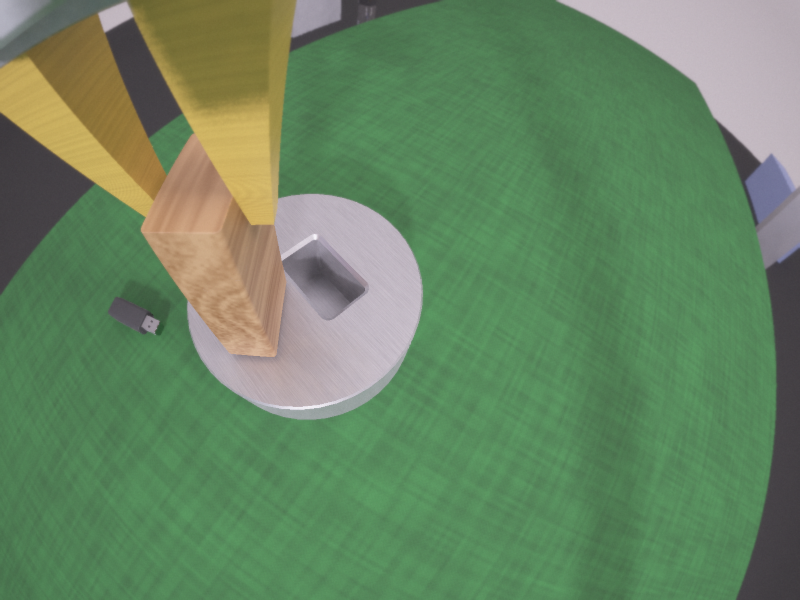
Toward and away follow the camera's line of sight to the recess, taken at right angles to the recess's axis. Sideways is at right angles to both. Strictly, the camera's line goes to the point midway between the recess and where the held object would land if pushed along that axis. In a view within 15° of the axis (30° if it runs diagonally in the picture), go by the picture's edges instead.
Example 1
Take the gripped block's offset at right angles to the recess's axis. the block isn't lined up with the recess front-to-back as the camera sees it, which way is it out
forward, toward the camera

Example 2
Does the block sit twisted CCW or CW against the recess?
It sits twisted 43° CW.

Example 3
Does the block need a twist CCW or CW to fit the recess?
It needs a 43° twist CCW.

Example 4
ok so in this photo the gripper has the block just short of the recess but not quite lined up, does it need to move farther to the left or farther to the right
farther to the right

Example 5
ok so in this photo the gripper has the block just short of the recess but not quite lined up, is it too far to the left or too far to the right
too far to the left

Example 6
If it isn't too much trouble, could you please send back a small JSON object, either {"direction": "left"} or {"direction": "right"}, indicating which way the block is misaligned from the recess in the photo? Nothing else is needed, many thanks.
{"direction": "left"}

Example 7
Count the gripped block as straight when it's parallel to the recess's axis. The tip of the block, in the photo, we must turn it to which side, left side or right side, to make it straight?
right

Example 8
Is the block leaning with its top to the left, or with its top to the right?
Top to the right
